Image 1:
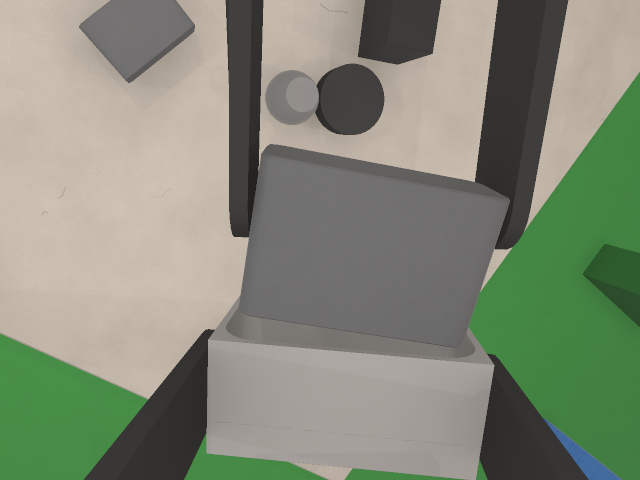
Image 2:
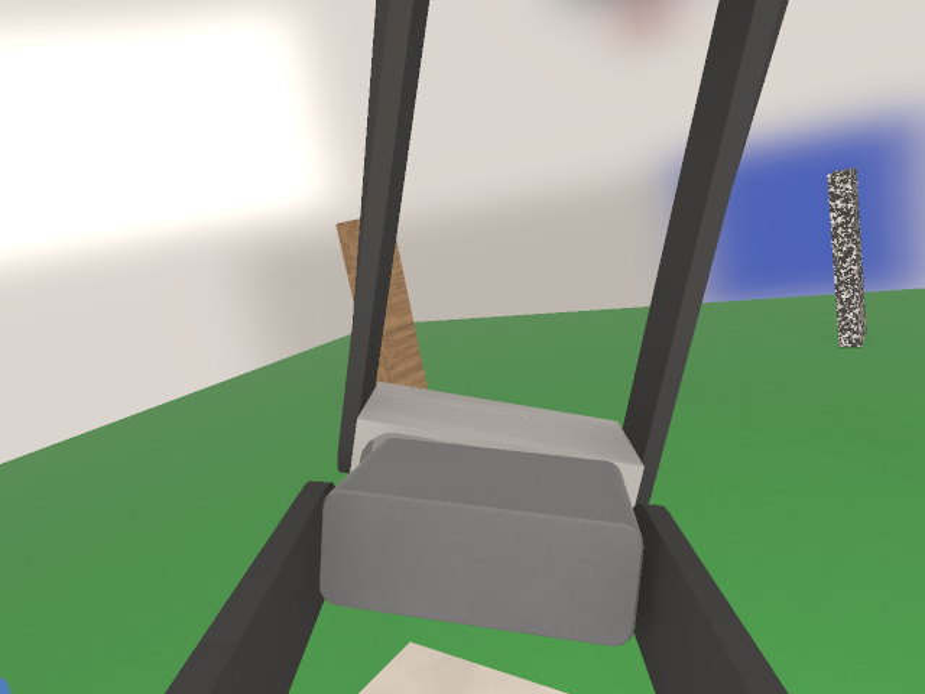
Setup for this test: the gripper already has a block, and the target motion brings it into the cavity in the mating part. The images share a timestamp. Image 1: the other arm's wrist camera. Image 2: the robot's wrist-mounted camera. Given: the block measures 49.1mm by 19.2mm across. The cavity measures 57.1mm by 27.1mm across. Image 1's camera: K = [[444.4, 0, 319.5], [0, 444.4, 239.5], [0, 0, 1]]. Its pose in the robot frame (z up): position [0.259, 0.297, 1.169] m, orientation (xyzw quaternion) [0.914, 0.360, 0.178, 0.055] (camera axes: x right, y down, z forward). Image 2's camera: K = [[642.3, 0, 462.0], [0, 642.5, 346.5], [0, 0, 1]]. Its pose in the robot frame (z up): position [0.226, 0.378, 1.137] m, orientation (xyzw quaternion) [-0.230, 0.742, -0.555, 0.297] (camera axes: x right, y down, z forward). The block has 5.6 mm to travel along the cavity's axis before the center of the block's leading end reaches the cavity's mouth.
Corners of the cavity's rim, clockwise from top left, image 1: x=245, y=296, x=453, y=313, x=483, y=360, x=218, y=337
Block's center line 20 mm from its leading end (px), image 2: x=483, y=533
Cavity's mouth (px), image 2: x=488, y=509
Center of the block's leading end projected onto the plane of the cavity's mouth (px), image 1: x=347, y=334
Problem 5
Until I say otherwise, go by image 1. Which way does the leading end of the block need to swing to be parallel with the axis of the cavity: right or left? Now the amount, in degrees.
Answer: 7 degrees right
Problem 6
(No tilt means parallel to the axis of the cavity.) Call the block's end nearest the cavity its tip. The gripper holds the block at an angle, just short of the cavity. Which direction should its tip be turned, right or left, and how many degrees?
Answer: Right, 7 degrees
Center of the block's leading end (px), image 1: x=349, y=311
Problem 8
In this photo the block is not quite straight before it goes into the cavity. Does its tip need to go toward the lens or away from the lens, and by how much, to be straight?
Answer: Toward the lens, 5°
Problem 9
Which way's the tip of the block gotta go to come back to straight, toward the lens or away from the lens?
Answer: Toward
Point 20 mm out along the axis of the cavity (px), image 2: x=488, y=560
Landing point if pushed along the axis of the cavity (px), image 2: x=494, y=482
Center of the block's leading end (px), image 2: x=494, y=494
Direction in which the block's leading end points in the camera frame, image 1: [-0.19, 0.93, 0.30]
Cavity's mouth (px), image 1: x=348, y=324
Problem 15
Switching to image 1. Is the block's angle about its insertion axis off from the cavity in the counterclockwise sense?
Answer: Yes.
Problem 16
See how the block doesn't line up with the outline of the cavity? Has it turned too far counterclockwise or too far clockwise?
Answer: counterclockwise
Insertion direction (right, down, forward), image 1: [-0.07, 0.98, 0.21]
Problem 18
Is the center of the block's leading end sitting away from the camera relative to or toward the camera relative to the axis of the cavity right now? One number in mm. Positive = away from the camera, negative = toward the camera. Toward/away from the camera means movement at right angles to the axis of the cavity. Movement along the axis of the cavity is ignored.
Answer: -6
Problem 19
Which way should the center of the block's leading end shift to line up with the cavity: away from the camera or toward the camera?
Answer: Away
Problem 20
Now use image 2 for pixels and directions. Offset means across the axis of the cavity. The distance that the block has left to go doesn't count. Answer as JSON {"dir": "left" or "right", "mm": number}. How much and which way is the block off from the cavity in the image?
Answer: {"dir": "right", "mm": 1}
